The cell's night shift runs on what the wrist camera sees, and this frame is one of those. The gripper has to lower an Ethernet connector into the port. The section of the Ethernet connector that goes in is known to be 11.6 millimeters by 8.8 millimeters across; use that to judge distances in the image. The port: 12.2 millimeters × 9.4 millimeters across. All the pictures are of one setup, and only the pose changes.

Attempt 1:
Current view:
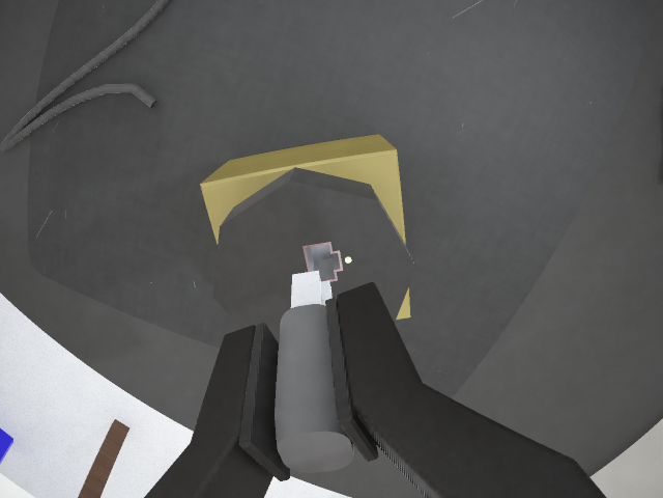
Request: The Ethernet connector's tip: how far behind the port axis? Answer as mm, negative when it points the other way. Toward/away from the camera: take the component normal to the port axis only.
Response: -2.9

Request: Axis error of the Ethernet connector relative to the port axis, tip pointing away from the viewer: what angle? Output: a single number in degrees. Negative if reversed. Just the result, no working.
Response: -1

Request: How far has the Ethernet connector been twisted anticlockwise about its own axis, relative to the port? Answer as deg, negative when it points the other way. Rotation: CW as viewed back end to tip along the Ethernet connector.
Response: -1

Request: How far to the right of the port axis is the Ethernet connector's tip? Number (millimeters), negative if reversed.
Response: -2.7

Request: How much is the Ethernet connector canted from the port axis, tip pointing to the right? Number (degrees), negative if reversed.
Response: -3

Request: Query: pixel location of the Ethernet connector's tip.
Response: (309, 291)

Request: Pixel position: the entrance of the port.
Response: (320, 263)

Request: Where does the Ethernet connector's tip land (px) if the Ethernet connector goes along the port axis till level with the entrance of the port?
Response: (312, 254)

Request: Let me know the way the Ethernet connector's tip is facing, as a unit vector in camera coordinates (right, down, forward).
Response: [-0.07, -0.44, 0.90]

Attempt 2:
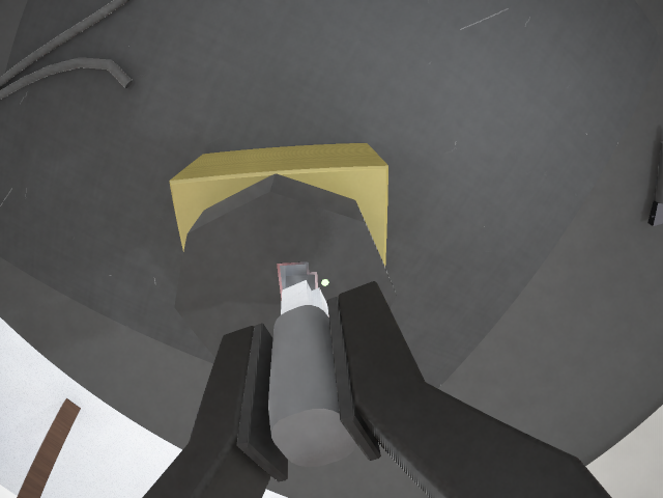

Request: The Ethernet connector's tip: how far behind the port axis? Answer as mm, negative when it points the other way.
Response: -0.5

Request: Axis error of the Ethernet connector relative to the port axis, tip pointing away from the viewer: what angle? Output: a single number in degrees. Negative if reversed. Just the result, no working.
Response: 9

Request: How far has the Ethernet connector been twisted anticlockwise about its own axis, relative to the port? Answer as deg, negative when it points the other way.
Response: 20

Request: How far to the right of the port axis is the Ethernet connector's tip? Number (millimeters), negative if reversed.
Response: 2.5

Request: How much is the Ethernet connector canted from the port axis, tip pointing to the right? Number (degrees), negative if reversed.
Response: -1

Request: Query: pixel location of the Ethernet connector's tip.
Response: (303, 303)

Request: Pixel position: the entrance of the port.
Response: (294, 283)

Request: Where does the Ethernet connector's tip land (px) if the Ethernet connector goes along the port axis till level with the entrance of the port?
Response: (303, 282)

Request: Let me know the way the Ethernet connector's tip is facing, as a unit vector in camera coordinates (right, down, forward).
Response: [-0.11, -0.29, 0.95]

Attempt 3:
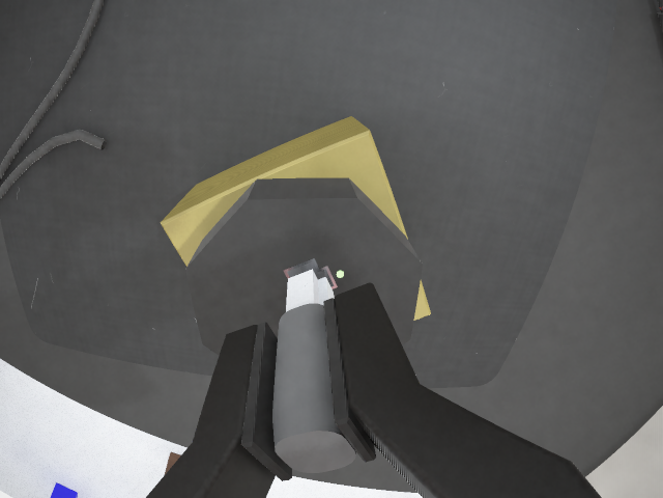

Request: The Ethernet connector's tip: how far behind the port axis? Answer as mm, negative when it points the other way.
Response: 0.0

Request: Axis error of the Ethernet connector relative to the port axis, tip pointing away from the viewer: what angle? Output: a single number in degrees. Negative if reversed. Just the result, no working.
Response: 0

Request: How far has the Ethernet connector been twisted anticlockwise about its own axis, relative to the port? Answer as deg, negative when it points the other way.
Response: 0

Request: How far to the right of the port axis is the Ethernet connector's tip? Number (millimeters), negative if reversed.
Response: 0.0

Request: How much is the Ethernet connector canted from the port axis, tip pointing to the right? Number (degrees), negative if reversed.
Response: 0

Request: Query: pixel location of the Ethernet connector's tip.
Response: (309, 291)

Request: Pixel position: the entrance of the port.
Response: (309, 285)

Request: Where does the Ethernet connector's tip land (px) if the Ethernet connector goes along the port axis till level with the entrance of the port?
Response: (309, 285)

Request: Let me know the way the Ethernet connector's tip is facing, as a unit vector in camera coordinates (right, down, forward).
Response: [-0.07, -0.44, 0.90]

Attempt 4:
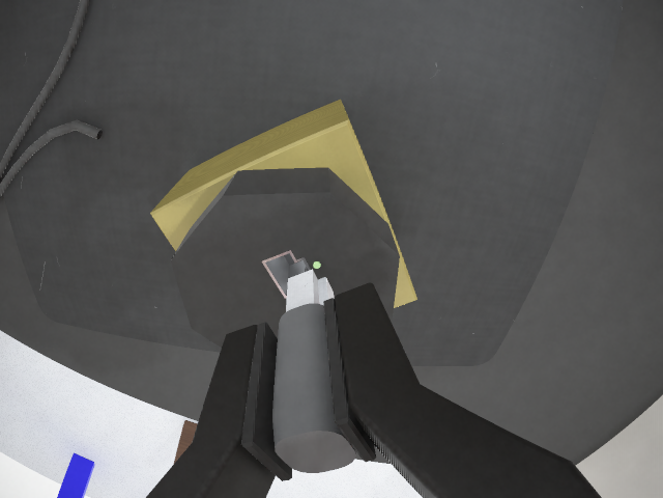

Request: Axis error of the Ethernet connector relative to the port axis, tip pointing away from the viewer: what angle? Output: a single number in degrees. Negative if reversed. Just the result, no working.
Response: 5

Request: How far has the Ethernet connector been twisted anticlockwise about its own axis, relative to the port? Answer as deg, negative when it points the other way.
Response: -1

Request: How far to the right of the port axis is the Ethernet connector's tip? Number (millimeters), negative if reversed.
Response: 6.0

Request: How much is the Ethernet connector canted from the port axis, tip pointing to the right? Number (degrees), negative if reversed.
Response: -2

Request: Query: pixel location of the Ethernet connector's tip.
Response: (309, 291)

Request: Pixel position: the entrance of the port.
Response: (287, 275)

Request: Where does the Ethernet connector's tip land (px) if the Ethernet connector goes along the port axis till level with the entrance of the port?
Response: (310, 276)

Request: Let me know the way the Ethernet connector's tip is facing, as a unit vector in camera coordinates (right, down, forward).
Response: [-0.07, -0.44, 0.90]
